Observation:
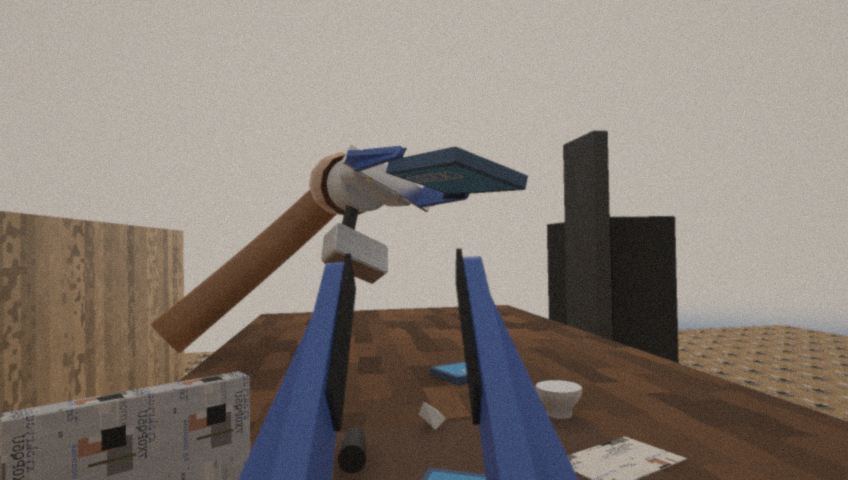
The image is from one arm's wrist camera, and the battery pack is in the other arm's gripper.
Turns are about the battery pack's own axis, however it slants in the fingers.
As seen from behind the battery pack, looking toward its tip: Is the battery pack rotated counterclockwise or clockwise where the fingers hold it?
clockwise

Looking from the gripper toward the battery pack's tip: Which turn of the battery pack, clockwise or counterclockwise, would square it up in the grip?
counterclockwise
